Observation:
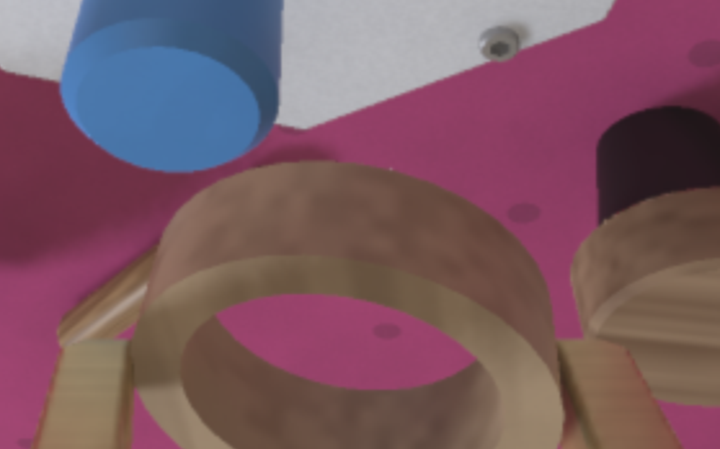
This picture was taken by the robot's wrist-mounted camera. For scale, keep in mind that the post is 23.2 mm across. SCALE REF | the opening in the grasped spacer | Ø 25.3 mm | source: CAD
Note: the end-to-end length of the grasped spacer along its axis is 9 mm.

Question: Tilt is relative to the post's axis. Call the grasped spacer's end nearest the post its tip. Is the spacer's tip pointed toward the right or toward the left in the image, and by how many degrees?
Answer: Toward the right, 6.4°
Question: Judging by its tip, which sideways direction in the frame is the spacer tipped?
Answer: Right
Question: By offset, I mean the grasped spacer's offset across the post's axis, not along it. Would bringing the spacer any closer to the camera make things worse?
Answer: Yes
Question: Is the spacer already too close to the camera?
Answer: Yes
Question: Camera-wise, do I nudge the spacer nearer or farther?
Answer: farther
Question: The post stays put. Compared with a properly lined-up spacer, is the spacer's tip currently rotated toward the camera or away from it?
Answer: The tip is rotated 4.6° away from the camera.
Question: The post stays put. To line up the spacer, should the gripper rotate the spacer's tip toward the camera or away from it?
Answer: Rotate the tip 4.6° toward the camera.
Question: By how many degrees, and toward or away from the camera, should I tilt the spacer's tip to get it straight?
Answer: 4.6 degrees, toward the camera.
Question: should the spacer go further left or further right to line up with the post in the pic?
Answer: further left
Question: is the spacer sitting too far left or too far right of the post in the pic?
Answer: too far right
